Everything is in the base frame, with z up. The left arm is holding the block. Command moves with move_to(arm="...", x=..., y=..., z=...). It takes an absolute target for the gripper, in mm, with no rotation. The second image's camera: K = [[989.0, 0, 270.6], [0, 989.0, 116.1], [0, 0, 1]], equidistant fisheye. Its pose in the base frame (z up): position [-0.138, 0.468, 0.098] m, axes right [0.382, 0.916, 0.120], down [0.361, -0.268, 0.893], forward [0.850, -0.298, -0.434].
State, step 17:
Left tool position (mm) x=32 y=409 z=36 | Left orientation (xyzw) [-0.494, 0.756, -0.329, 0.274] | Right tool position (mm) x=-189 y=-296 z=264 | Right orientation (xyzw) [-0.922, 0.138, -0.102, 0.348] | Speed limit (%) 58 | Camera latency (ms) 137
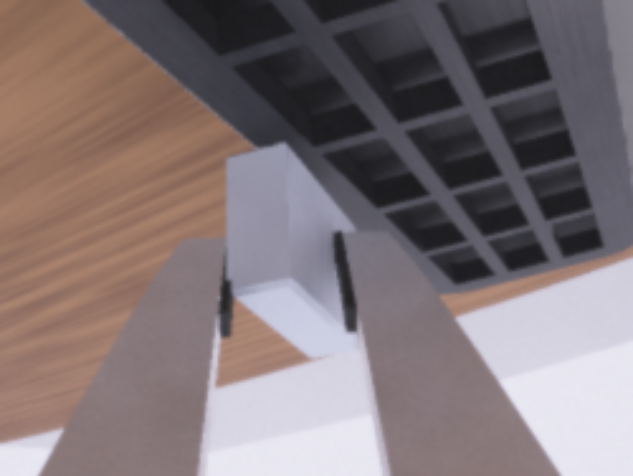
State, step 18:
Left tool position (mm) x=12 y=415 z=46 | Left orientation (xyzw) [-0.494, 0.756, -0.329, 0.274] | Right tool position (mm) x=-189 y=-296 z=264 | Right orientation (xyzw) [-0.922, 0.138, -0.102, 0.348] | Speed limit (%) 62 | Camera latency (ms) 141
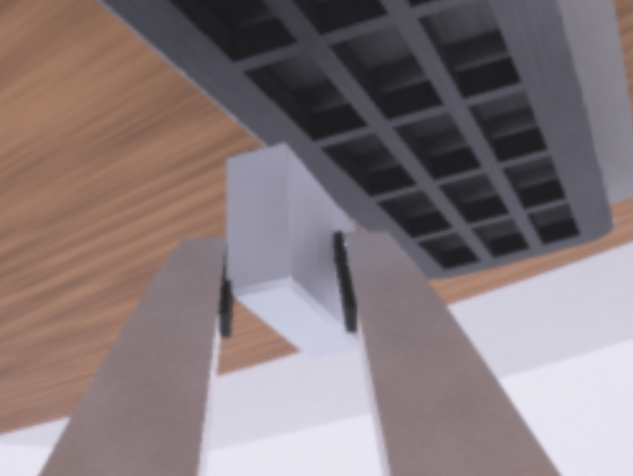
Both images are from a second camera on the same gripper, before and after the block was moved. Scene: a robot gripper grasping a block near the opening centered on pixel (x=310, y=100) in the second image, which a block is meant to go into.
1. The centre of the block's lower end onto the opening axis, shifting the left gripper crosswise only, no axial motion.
move_to(arm="left", x=8, y=421, z=46)

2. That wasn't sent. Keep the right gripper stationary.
move_to(arm="right", x=-189, y=-296, z=264)
